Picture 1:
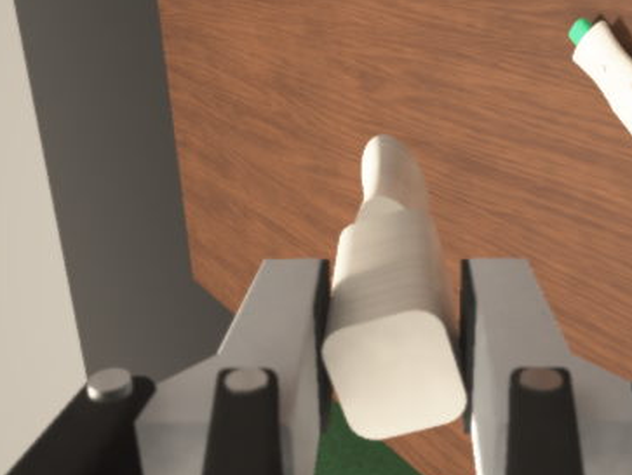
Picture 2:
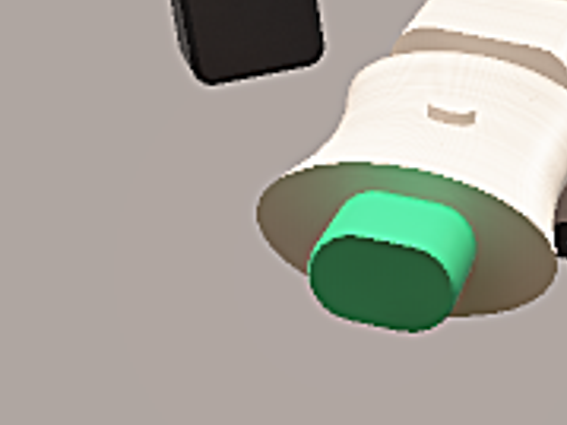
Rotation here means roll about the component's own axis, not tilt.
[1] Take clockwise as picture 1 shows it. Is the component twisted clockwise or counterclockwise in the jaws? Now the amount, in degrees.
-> 16.3 deg counterclockwise
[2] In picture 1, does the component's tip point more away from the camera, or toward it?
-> Away
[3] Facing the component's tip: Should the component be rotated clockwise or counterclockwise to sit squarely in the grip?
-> Counterclockwise
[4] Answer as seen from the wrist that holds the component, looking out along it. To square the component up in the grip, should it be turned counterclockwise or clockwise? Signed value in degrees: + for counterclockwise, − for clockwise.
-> -16.3
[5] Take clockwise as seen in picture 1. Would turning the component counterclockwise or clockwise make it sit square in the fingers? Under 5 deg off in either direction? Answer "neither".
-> Clockwise
